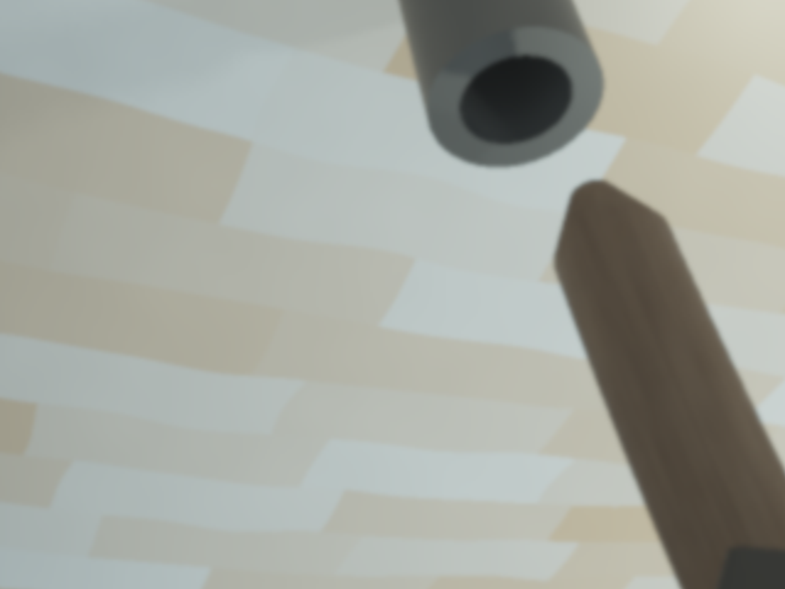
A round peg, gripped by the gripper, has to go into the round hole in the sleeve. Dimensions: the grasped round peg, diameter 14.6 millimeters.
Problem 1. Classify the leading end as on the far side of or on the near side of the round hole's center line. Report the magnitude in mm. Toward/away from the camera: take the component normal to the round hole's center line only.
Far side, 5.6 mm

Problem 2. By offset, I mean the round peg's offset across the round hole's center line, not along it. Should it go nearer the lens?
Yes

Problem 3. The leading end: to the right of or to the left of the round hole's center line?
Right

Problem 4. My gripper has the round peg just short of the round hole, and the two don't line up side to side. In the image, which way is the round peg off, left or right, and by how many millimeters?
Right, 4.7 mm
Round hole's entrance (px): x=516, y=100
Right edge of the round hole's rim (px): x=571, y=80
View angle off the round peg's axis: 49°

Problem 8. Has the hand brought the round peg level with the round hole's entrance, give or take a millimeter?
No
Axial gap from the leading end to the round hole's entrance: 14.2 mm
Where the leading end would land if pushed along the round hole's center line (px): x=561, y=117
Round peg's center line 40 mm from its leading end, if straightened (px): x=707, y=470
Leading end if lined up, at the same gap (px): x=544, y=180
